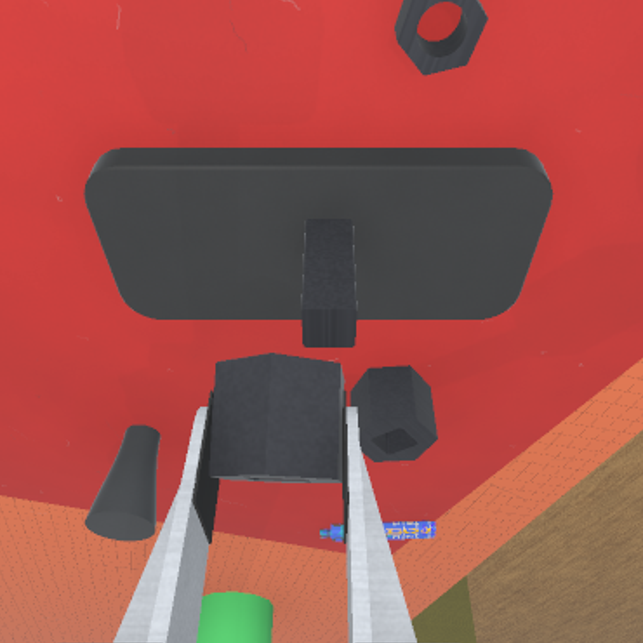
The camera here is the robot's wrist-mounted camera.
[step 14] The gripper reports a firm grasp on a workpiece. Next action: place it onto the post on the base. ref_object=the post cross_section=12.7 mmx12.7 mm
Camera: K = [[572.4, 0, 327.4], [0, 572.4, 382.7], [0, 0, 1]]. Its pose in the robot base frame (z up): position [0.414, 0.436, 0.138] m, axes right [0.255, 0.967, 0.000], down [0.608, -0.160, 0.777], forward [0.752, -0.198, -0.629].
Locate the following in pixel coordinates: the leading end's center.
(283, 370)

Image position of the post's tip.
(329, 329)

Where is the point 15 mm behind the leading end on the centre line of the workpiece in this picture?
(280, 436)

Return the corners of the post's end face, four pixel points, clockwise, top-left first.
(301, 309), (357, 309), (355, 347), (302, 347)

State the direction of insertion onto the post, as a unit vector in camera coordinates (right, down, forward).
[0.00, -0.78, 0.63]

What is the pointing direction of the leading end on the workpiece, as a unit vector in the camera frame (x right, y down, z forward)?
[0.03, -0.98, 0.21]

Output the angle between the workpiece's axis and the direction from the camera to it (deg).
77

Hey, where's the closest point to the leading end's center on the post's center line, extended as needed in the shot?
(329, 361)

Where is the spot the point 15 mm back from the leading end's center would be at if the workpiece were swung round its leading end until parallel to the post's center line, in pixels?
(280, 424)

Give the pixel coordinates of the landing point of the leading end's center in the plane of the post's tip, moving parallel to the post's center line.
(285, 338)

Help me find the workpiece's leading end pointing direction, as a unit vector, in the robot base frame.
[-0.43, 0.14, -0.89]

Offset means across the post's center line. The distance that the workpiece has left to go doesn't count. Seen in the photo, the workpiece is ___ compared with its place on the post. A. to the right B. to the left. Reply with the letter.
B

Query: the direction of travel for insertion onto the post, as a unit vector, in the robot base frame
[0.00, 0.00, -1.00]

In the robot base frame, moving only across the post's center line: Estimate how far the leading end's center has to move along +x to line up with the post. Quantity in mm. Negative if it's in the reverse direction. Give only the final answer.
-0.3

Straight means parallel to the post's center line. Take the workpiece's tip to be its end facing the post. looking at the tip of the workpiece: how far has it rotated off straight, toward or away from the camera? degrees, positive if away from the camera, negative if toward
-27°

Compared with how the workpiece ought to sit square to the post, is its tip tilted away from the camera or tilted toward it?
Toward it

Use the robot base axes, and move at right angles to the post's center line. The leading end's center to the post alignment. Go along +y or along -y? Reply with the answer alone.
+y

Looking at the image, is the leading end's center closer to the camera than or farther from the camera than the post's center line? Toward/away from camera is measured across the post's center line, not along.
farther

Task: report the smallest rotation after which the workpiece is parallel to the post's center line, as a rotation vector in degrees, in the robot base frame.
[-9, -25, 0]
